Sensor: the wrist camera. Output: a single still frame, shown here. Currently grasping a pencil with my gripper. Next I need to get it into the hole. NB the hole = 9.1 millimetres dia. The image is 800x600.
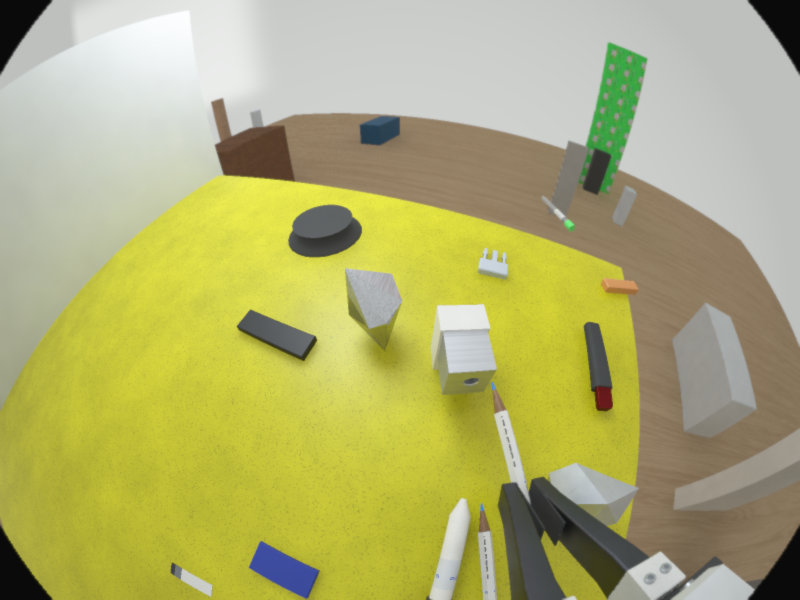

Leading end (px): (492,382)
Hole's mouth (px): (471,381)
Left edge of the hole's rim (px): (463,383)
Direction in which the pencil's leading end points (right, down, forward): [-0.15, -0.79, 0.59]
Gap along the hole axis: 5.1 mm
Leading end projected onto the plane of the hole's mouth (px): (490,374)
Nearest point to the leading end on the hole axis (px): (472,389)

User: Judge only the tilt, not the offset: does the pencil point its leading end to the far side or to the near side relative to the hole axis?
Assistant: Near side

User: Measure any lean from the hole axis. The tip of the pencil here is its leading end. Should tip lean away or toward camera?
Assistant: away

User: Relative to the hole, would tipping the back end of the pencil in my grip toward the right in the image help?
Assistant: No

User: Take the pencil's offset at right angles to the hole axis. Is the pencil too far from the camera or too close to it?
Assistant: Too close to the camera, by 4.6 mm.

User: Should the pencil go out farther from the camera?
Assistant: Yes
